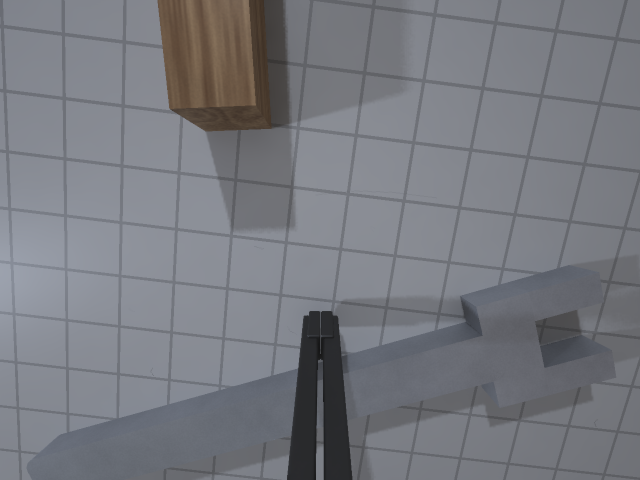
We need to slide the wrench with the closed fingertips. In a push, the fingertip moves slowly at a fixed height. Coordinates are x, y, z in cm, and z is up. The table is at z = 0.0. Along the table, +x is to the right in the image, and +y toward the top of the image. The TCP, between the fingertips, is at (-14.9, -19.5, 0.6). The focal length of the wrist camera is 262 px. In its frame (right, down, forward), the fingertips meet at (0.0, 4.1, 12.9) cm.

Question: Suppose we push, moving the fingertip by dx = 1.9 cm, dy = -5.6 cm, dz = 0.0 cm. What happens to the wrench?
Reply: It slides, and turns clockwise by about 15° (seen from above).

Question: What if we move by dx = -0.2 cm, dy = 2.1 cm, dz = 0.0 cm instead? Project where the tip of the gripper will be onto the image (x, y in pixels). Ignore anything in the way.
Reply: (316, 280)
